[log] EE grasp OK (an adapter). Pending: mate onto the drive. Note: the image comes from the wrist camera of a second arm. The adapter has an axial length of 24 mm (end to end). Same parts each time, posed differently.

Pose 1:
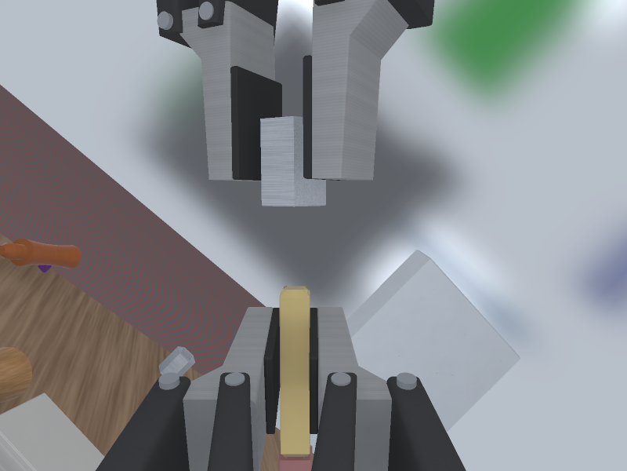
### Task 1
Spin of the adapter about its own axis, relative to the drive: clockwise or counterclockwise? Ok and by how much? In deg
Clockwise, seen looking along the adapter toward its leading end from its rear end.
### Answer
Clockwise, 27 degrees
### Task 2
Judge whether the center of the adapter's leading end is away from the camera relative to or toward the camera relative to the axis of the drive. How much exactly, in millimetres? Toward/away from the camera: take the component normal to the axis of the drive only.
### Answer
Toward, 11 mm
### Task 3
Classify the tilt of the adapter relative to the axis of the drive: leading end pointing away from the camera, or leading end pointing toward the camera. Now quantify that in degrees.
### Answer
Away, 1 degree
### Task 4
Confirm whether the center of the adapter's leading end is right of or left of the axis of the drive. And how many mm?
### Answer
0 mm
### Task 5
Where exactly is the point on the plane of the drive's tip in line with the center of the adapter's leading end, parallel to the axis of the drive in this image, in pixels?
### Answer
(294, 295)

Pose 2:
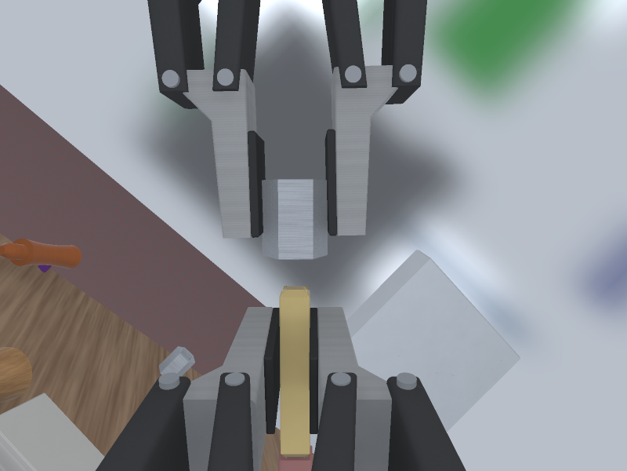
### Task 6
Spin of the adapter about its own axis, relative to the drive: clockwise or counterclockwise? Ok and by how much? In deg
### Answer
Counterclockwise, 4 degrees
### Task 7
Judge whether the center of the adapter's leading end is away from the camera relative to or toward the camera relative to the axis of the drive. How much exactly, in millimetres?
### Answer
0 mm
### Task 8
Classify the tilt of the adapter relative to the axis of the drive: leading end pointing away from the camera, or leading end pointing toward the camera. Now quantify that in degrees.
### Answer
0 degrees
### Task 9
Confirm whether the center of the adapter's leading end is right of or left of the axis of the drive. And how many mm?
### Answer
0 mm
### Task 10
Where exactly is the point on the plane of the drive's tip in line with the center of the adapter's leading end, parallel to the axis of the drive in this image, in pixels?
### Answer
(295, 287)

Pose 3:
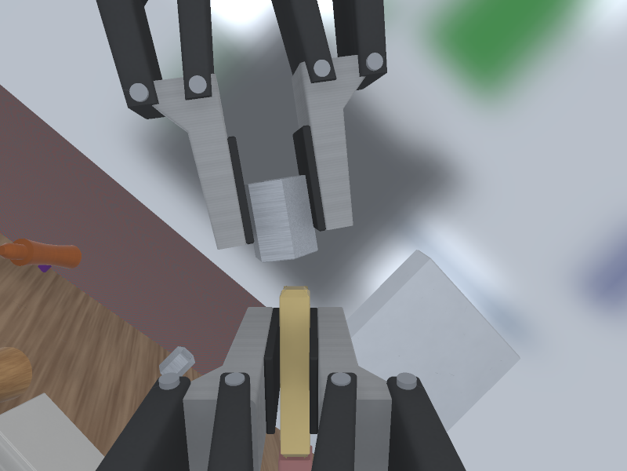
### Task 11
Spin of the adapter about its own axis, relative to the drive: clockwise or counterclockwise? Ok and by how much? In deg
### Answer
Clockwise, 13 degrees
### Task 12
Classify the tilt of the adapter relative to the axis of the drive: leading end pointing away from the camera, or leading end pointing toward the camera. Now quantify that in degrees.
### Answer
Away, 3 degrees
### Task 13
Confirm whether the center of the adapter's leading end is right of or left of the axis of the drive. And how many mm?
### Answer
Left, 3 mm
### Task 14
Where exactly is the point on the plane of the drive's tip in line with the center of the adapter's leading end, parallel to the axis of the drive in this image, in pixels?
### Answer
(286, 287)

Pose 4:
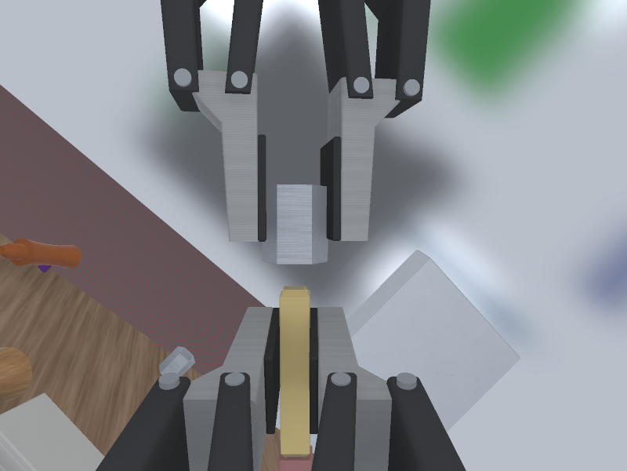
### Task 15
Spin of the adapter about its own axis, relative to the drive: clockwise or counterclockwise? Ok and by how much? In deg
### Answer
Counterclockwise, 1 degree
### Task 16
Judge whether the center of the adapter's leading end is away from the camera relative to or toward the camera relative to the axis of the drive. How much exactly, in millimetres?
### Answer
0 mm
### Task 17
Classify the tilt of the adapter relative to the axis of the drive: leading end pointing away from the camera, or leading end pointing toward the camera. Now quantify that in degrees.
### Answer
Toward, 3 degrees
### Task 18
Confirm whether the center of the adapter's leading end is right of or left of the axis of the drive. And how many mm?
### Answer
0 mm
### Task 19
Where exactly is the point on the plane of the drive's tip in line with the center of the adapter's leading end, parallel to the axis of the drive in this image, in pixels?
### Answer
(295, 287)

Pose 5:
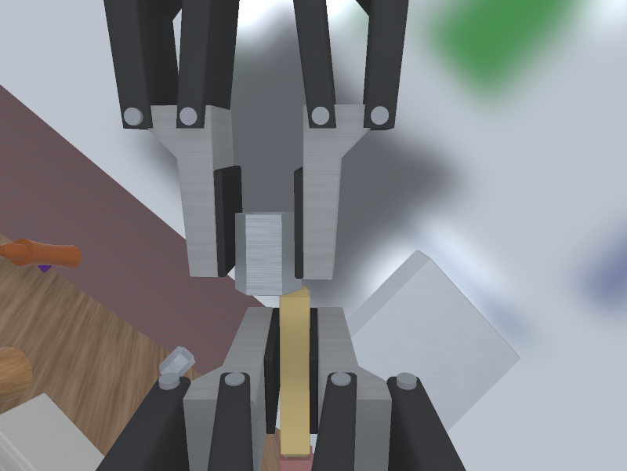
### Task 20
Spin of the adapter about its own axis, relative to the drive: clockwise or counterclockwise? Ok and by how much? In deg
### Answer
Clockwise, 2 degrees
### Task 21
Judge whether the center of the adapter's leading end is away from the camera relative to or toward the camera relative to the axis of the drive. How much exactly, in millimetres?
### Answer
Toward, 3 mm
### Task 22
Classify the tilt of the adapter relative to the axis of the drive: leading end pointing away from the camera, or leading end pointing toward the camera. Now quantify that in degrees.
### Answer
0 degrees
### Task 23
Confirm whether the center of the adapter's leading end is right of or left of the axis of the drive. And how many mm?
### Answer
Left, 8 mm
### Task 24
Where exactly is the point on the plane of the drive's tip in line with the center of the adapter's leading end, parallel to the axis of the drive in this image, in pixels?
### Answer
(268, 290)

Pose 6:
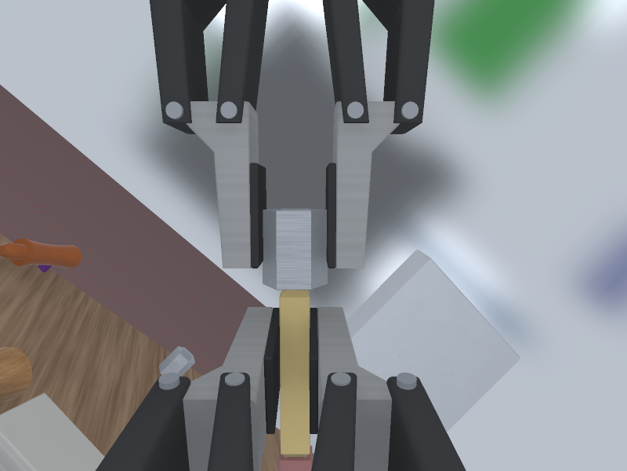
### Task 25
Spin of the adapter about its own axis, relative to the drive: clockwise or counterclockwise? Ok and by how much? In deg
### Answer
0 degrees
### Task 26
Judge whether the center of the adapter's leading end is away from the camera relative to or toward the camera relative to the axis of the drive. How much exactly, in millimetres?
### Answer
0 mm
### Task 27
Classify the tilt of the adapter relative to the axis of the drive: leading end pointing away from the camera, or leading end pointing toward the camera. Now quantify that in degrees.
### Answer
0 degrees
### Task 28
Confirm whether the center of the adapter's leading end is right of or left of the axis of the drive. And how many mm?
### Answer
0 mm
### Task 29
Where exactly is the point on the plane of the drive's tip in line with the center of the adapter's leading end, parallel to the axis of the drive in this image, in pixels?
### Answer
(295, 287)
